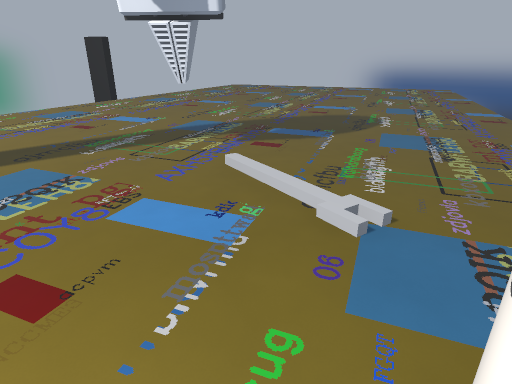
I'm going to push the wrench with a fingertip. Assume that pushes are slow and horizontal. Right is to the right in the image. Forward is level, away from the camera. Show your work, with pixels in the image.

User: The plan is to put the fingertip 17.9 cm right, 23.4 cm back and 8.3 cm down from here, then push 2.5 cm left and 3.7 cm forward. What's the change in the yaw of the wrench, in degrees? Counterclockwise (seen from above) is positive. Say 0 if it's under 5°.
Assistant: Center of mass: (290, 185)
Path: (383, 226) to (334, 204)
The line of the push goes through the center of mass.
That leaves almost no lever to turn it.
Answer: 0
